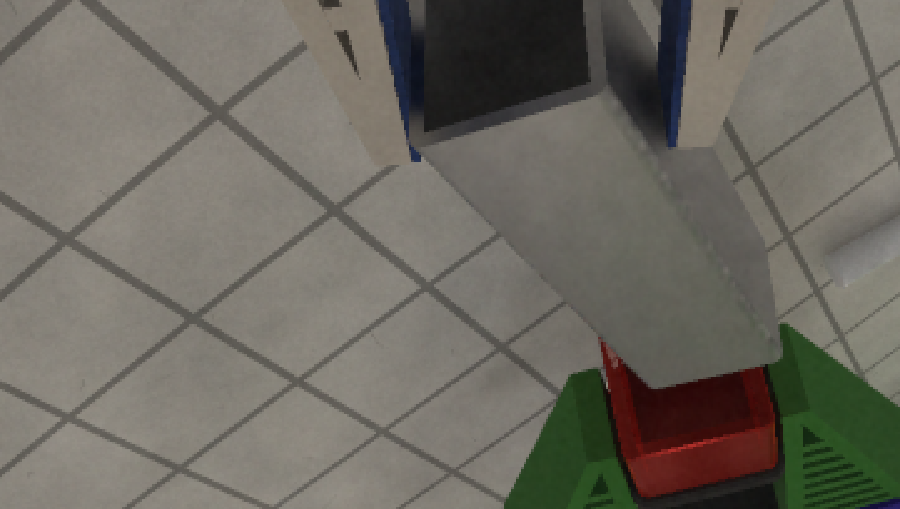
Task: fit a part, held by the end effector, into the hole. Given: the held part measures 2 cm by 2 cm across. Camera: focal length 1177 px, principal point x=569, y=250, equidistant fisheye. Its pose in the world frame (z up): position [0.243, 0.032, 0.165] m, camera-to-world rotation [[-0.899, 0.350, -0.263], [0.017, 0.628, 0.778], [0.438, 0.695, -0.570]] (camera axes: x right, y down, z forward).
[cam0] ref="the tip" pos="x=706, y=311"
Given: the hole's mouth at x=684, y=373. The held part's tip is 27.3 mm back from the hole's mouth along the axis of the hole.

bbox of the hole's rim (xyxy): [612, 305, 759, 444]
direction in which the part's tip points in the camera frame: [0.38, 0.42, 0.82]
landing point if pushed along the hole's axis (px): x=718, y=384
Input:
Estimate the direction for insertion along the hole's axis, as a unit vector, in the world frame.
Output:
[-0.22, 0.97, -0.08]
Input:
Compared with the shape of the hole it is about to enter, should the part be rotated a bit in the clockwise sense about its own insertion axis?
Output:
No
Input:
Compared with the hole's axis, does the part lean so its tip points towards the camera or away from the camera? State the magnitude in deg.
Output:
0°
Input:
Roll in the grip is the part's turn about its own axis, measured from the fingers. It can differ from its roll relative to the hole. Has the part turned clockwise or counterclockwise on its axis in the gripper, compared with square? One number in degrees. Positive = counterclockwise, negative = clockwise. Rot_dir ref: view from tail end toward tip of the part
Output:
0
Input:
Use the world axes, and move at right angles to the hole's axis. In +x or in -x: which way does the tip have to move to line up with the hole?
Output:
+x
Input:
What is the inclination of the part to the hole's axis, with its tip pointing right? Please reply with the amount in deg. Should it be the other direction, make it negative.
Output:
12
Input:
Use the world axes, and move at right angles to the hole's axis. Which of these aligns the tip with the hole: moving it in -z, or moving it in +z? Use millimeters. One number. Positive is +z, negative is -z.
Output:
-4.6
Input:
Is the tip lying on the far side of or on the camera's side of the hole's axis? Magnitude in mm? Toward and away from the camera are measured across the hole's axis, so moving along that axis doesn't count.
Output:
3.0 mm to the camera's side
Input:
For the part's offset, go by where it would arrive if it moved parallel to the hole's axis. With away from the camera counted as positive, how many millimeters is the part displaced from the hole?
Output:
-3.0 mm
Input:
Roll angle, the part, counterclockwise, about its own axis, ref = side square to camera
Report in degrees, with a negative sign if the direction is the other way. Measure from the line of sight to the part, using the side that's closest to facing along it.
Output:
-26
